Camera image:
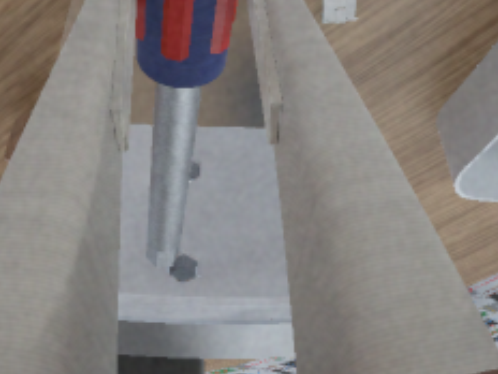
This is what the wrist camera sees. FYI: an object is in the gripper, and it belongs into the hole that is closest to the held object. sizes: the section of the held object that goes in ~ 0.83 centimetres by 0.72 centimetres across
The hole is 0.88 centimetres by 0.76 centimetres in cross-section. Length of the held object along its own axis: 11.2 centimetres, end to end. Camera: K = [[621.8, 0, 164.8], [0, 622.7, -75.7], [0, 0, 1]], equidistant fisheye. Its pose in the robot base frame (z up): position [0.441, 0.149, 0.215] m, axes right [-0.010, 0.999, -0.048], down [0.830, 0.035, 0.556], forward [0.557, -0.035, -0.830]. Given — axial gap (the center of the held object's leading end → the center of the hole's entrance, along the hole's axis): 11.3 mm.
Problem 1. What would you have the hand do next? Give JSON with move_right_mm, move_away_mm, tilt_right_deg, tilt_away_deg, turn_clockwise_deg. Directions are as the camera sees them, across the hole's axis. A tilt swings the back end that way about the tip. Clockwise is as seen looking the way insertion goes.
{"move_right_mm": 5.7, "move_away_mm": 2.4, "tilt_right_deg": -2, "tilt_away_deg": -2, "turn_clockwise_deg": -18}
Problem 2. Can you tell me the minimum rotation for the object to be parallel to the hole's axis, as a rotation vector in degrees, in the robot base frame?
[0, 2, 2]
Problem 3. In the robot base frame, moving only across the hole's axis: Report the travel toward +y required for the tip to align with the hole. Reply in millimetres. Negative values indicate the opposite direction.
5.7
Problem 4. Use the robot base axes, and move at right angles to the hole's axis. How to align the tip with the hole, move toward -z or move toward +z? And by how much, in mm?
2.4 mm -z
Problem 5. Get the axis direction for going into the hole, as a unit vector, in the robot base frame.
[1.00, 0.00, 0.00]
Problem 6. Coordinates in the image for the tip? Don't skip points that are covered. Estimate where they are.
(162, 256)
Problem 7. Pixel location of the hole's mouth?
(183, 266)
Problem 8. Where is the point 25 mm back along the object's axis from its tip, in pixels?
(167, 205)
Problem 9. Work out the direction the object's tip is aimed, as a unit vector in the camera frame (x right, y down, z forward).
[-0.05, 0.85, 0.53]
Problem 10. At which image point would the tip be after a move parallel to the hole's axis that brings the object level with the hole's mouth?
(162, 273)
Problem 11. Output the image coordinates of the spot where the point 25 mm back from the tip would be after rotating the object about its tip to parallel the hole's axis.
(162, 209)
